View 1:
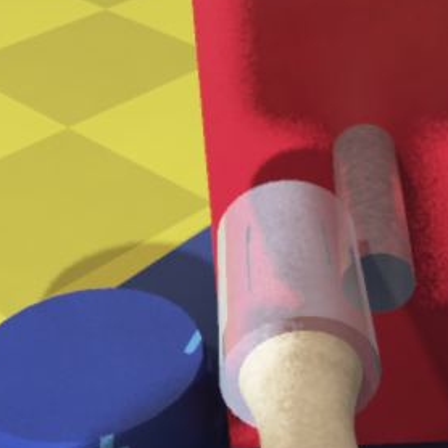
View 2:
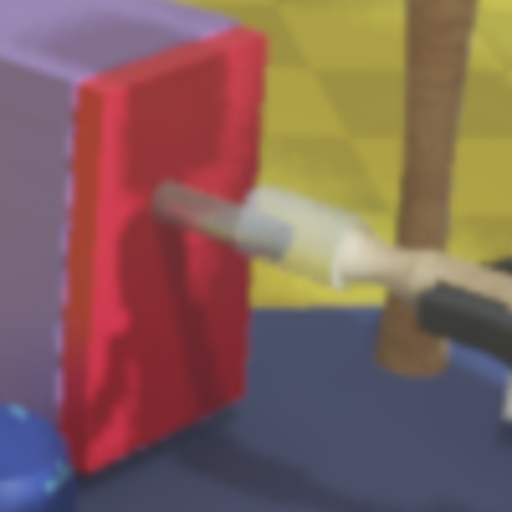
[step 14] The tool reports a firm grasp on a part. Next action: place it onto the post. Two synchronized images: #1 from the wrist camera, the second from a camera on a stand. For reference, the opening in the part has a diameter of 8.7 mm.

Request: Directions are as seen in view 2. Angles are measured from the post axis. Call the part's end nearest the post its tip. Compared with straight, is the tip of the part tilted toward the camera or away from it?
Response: The tip is tilted 4° toward the camera.

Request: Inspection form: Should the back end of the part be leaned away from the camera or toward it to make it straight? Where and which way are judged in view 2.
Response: The back end should be leaned 4° toward the camera.

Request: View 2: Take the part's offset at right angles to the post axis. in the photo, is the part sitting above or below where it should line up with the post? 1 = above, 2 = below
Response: 1

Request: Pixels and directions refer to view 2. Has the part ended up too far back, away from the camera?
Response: No

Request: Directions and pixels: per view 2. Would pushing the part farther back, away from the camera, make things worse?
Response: No

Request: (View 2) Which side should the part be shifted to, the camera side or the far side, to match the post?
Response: The far side, 12 mm.
